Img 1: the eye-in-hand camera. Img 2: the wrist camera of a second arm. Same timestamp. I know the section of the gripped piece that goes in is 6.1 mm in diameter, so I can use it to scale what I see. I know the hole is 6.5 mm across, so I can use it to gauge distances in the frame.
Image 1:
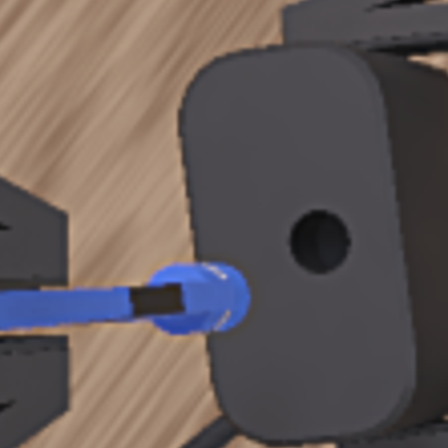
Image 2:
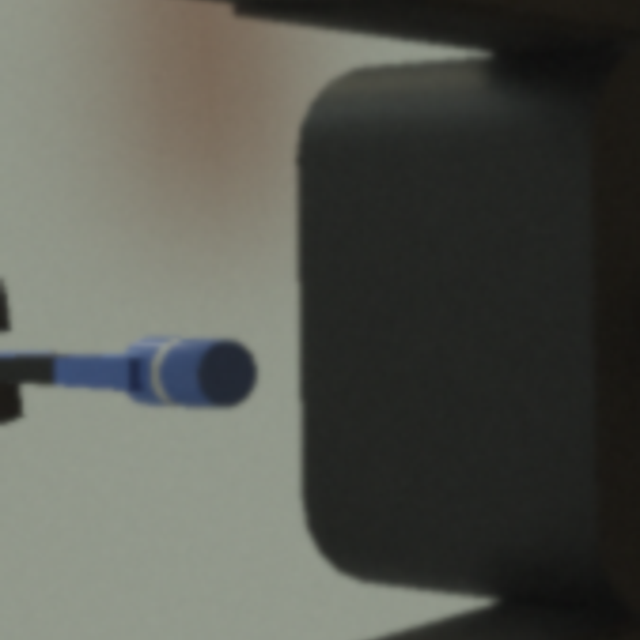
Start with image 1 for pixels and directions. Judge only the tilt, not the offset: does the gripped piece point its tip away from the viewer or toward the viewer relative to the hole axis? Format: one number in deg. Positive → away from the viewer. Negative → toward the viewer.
4
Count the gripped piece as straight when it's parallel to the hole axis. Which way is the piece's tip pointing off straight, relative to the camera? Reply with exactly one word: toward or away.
away
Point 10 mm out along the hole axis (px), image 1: (284, 242)
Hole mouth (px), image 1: (319, 242)
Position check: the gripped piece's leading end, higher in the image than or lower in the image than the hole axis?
Lower
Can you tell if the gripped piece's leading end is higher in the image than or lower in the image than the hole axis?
Lower
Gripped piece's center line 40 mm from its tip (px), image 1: (43, 309)
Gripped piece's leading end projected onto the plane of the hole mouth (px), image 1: (312, 289)
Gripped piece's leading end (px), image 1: (218, 297)
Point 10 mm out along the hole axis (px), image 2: (313, 322)
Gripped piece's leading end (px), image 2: (227, 373)
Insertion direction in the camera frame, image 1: [0.20, -0.06, 0.98]
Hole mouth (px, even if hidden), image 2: (388, 323)
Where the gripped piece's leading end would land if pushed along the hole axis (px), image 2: (404, 382)
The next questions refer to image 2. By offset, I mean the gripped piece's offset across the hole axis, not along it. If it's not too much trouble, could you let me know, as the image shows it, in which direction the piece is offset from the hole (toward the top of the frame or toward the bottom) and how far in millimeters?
Toward the bottom of the frame, 4.6 mm
